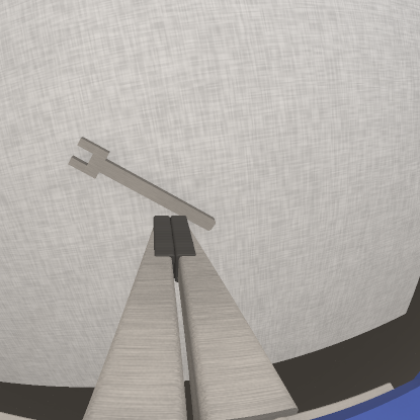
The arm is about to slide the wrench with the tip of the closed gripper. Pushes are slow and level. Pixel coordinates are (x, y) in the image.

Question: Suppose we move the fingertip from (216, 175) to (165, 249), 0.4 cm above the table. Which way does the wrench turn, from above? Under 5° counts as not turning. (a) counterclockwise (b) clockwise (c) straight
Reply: b
